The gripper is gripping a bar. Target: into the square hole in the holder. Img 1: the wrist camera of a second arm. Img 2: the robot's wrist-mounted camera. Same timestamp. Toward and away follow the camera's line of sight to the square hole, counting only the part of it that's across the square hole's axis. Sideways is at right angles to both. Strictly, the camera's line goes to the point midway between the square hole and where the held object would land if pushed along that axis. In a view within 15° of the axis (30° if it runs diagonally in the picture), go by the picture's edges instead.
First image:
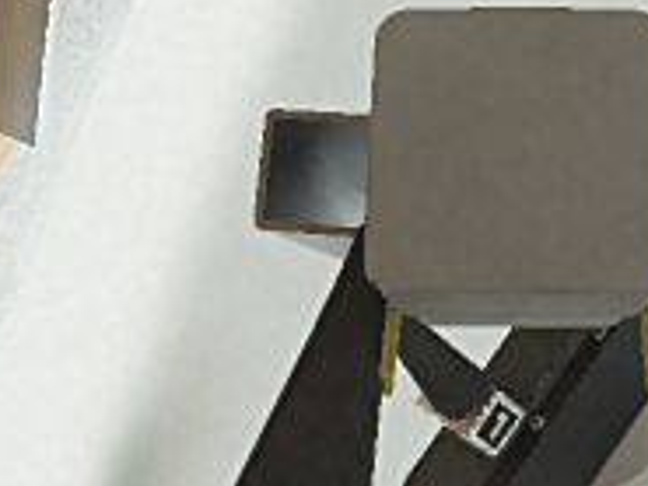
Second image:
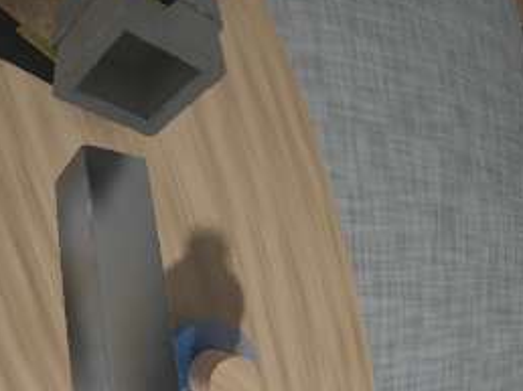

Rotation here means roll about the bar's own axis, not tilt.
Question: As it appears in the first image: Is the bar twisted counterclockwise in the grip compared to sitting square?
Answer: Yes
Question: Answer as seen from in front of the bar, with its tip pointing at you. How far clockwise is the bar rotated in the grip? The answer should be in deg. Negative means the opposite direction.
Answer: -31
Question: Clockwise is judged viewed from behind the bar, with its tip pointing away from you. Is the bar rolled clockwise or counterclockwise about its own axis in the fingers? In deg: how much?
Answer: 31° clockwise
